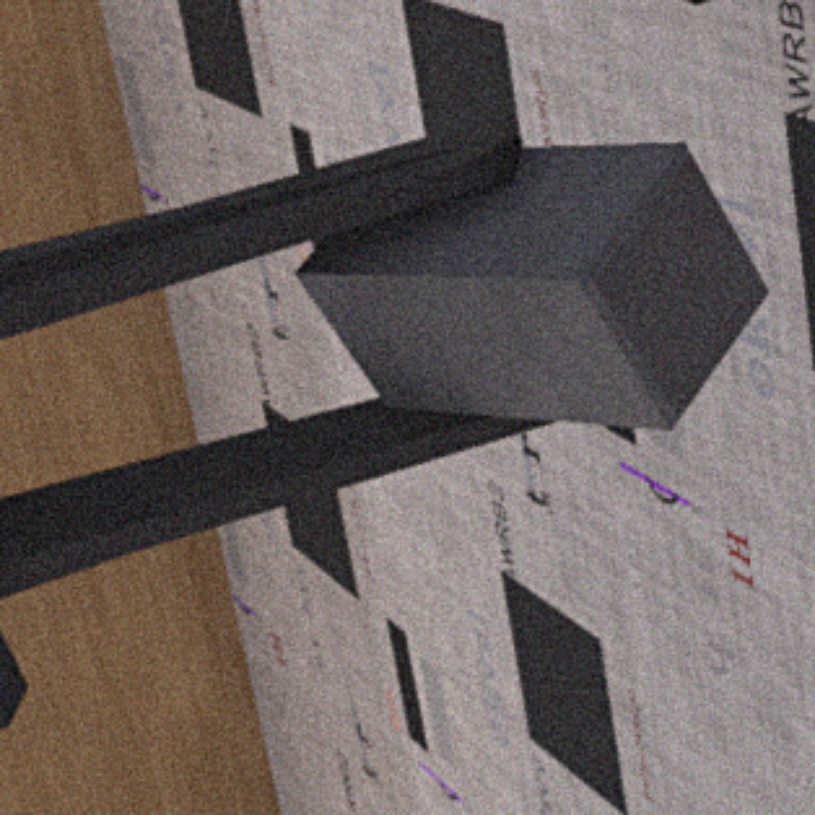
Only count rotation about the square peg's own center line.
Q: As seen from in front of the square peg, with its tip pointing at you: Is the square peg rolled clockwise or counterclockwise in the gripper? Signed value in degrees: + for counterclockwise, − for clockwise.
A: 13.5
